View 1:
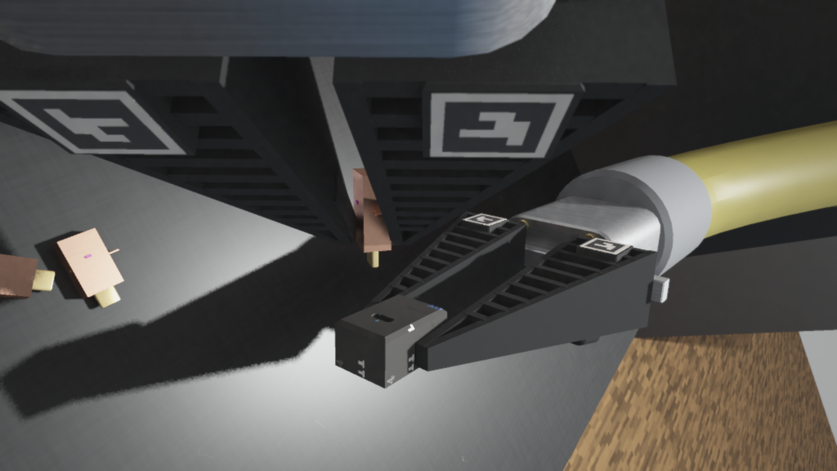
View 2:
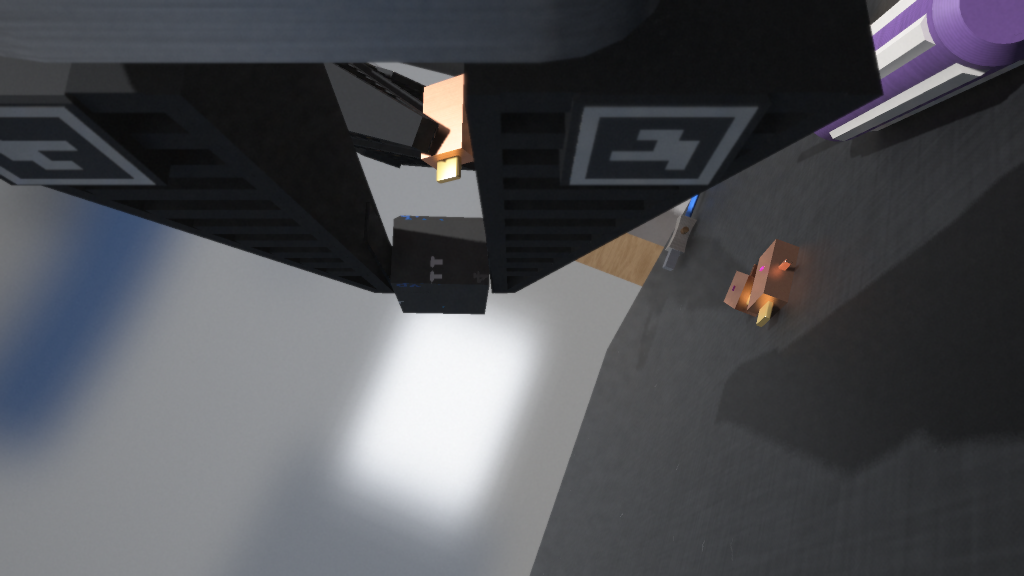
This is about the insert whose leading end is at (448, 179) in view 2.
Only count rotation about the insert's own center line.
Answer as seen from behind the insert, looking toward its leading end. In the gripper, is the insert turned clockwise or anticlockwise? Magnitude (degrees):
Anticlockwise, 20.0 deg
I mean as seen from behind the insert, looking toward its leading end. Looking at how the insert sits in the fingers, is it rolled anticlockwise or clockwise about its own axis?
Anticlockwise
